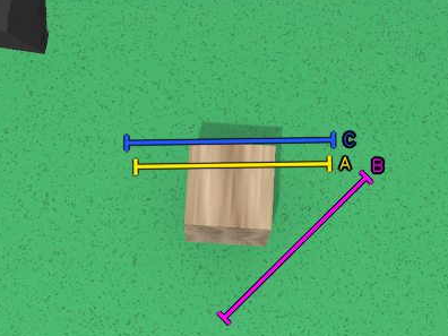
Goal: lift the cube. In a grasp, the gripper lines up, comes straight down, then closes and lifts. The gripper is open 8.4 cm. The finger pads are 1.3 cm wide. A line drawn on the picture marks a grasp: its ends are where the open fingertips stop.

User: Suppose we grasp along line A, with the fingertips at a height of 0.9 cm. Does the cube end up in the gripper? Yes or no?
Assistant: Yes
